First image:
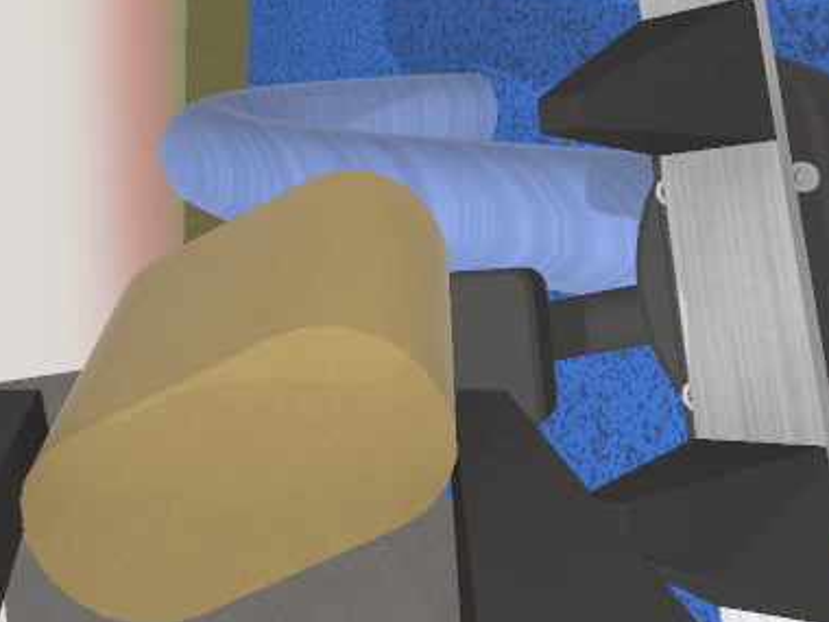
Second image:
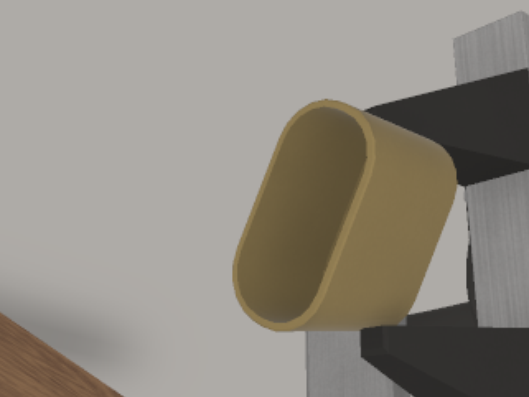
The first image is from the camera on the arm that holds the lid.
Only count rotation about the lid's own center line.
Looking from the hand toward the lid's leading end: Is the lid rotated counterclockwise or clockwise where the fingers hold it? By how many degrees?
30° counterclockwise

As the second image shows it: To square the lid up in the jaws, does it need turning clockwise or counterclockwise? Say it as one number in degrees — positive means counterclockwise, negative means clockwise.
30
